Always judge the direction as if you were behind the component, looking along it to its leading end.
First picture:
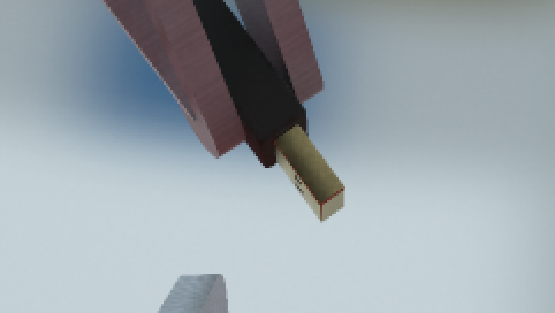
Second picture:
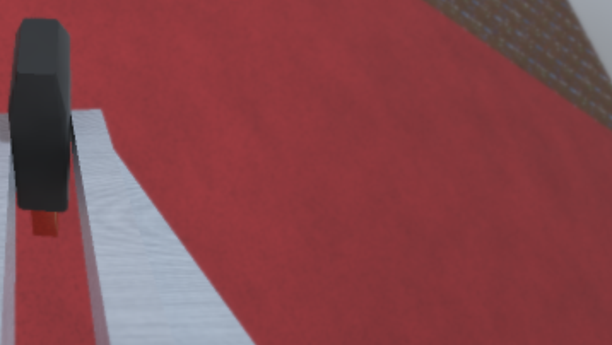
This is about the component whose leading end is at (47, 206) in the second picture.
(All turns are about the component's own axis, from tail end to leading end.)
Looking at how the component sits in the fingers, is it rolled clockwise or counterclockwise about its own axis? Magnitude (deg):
6 degrees clockwise

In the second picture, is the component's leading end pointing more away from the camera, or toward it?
Away

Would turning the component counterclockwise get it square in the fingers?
Yes
